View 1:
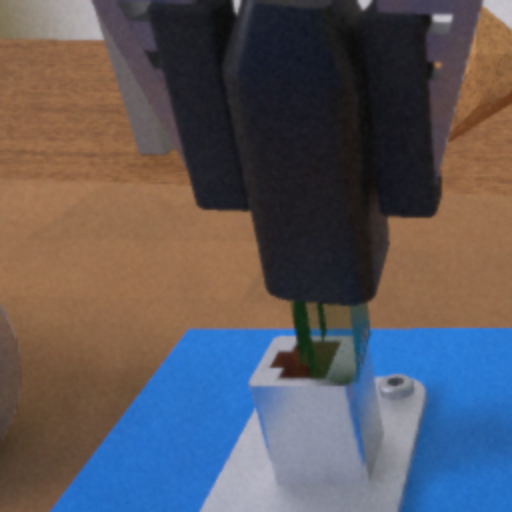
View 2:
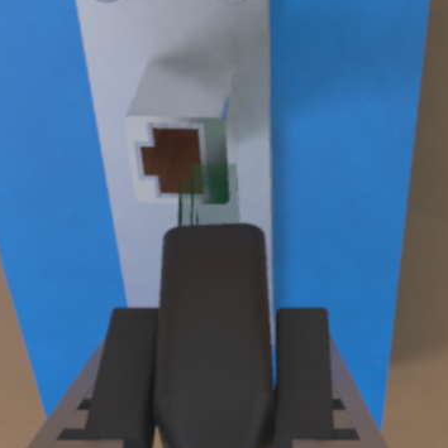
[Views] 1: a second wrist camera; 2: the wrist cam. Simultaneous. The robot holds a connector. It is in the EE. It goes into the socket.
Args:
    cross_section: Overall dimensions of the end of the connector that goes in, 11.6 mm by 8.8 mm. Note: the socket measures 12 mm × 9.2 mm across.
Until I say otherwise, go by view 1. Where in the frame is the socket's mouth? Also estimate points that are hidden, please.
(310, 359)
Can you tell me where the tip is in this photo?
(342, 357)
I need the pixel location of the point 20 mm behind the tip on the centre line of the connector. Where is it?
(326, 232)
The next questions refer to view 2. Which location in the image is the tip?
(216, 190)
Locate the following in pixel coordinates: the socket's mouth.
(178, 161)
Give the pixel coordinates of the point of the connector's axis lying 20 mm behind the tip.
(217, 291)
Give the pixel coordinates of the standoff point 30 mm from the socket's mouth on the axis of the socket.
(143, 290)
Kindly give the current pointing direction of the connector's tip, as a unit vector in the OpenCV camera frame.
[-0.06, -0.75, 0.66]
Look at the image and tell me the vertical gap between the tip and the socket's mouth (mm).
2.3
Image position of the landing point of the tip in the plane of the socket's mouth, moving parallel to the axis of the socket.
(218, 182)
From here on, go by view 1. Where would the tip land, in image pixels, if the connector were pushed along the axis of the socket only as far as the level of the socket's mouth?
(344, 371)
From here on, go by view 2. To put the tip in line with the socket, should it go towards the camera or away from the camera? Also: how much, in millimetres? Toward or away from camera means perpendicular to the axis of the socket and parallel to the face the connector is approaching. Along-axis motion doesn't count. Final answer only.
2.0 mm towards
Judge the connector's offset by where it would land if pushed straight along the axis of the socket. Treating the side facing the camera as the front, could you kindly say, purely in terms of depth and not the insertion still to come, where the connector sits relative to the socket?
Behind it
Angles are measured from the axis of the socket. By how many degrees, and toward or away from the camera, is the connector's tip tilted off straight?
8 degrees, toward the camera.
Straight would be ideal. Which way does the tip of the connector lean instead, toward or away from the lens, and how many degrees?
Toward the lens, 8°
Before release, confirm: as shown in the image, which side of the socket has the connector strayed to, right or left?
Right
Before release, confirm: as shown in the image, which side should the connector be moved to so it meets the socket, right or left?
Left
